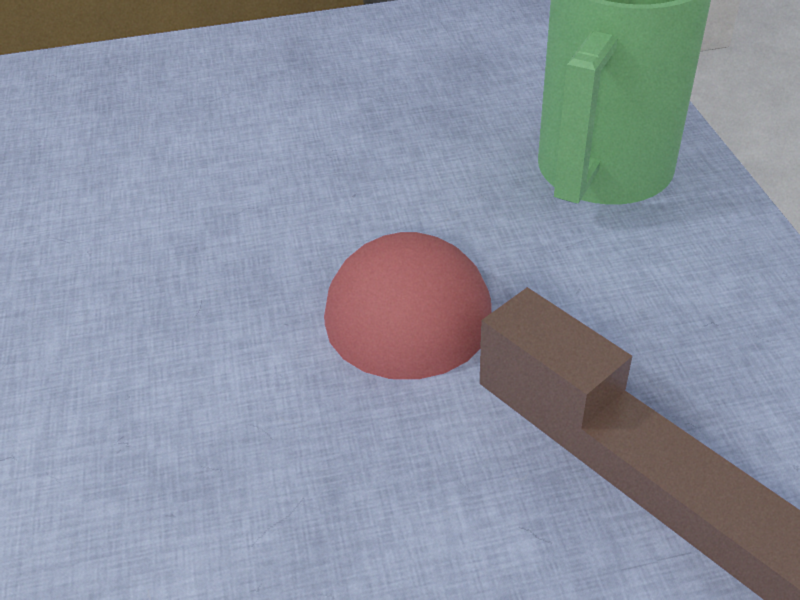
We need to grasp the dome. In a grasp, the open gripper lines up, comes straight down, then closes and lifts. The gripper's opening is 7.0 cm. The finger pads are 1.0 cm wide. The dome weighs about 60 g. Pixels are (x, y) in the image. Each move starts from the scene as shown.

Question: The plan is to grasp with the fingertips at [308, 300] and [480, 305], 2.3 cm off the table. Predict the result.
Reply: It slips out of the fingers as they lift.

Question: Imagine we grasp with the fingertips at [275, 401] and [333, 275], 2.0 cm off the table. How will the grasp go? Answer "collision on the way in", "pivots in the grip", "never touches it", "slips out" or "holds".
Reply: collision on the way in

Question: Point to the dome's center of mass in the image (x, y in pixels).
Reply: [407, 293]
